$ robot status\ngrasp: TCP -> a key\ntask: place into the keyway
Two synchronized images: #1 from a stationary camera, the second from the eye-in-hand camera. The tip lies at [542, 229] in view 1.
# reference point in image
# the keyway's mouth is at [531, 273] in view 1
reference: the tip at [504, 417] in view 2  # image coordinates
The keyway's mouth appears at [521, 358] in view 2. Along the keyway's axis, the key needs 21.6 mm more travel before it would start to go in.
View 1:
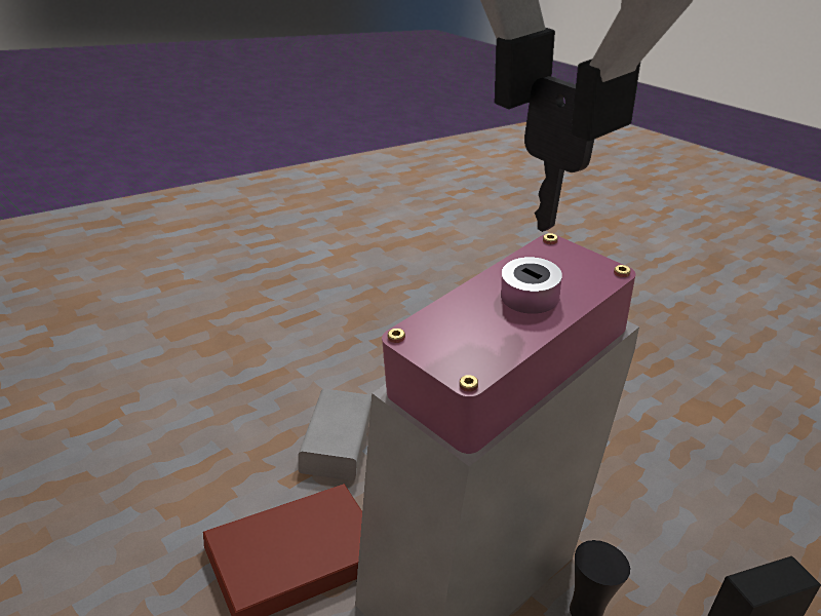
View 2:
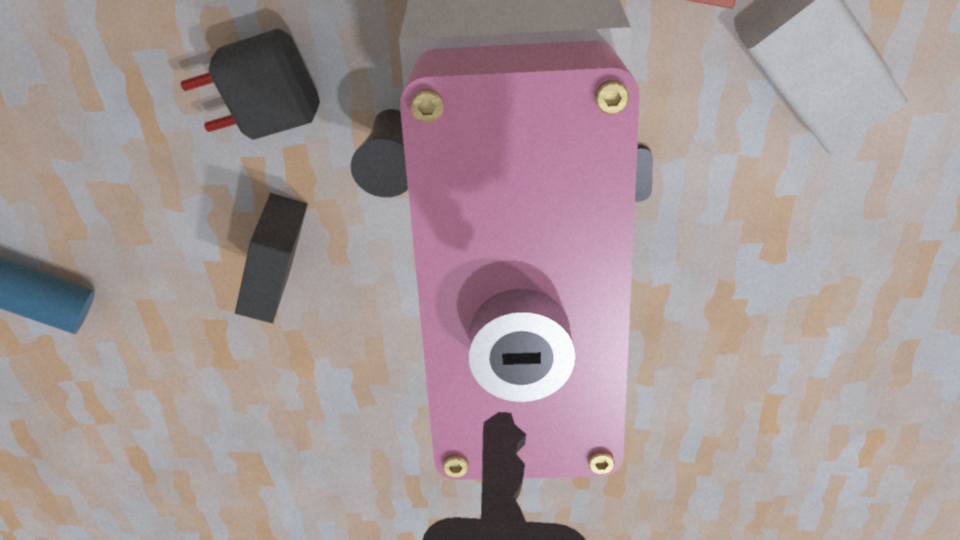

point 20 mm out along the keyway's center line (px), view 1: [535, 228]
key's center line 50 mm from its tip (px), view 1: [565, 91]
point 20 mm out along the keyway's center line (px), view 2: [525, 415]
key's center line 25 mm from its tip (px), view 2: [505, 524]
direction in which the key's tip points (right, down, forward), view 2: [0.03, -0.55, 0.83]
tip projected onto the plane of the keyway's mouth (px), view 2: [502, 355]
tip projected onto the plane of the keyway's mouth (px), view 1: [538, 278]

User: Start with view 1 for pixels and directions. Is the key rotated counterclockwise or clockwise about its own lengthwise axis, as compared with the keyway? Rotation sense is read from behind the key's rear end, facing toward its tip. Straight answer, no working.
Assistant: clockwise

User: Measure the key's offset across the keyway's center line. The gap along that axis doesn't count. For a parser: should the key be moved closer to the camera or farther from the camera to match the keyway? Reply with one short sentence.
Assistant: It should be moved farther from the camera.

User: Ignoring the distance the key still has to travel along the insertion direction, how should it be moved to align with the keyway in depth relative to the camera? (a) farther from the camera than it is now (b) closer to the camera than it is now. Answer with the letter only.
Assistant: a

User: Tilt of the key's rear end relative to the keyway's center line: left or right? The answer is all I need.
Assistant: right

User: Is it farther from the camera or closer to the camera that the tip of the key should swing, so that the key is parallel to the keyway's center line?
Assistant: farther

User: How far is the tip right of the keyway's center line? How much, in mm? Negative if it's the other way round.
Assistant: 2.7

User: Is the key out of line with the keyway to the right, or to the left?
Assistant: right
